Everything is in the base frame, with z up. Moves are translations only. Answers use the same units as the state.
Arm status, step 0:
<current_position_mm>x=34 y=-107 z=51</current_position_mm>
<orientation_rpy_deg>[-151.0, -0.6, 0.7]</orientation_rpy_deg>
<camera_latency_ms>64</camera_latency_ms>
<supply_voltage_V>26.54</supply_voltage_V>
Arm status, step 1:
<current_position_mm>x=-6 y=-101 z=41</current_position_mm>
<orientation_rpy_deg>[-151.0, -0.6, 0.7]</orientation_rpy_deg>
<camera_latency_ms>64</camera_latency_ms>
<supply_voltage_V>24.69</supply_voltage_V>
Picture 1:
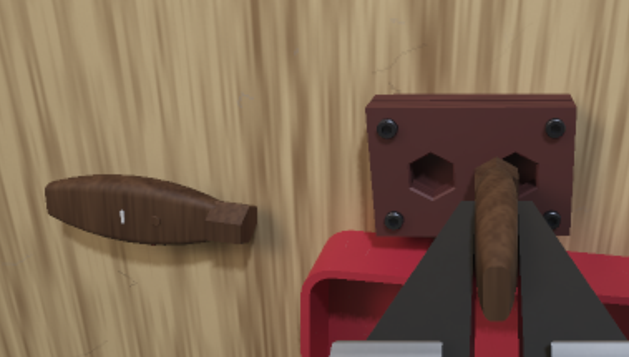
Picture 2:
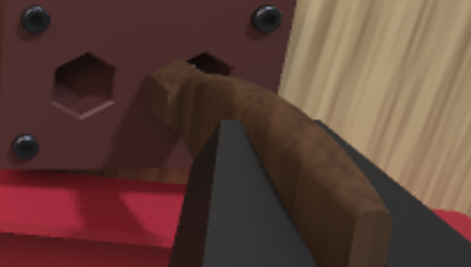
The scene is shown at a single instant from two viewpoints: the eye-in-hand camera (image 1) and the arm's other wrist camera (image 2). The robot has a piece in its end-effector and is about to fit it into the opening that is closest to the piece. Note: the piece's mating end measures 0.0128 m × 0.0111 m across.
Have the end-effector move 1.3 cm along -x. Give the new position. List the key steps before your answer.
Now at x=-6 y=-101 z=41
Move by x=-13 y=0 z=0
x: -6 - 13 = -19
y: -101 + 0 = -101
z: 41 + 0 = 41
=> x=-19 y=-101 z=41

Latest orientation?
[-151.0, -0.6, 0.7]

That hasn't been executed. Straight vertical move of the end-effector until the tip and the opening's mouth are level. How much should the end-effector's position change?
x=0 y=0 z=-1
